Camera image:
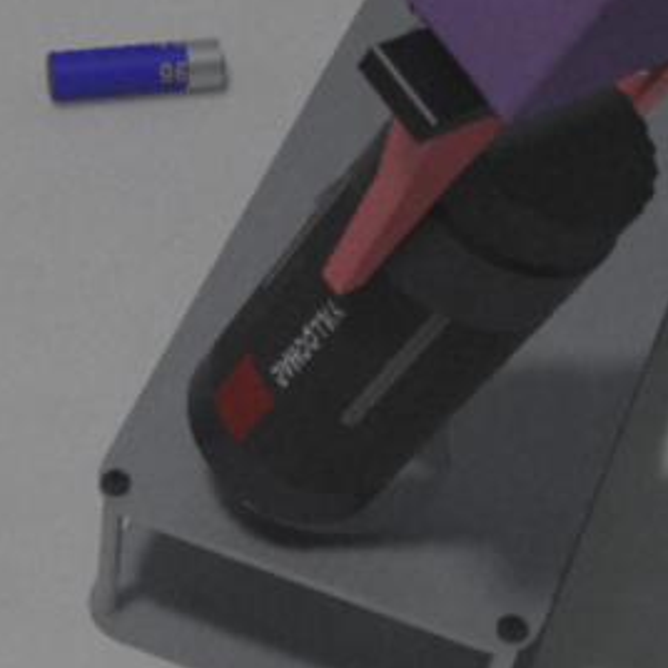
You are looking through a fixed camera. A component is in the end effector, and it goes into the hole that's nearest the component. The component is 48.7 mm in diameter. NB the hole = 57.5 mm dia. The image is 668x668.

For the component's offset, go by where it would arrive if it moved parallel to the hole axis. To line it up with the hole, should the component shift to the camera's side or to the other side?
the other side
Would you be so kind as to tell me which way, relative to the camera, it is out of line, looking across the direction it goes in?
Toward the camera
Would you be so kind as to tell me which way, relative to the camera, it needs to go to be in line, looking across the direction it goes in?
Away from the camera
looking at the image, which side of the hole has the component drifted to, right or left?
left
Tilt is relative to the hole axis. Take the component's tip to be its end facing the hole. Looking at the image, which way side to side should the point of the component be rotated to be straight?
Right
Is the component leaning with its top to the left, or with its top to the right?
Top to the right
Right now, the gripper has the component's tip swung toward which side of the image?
Left
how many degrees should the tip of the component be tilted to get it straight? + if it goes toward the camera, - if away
+2.3°
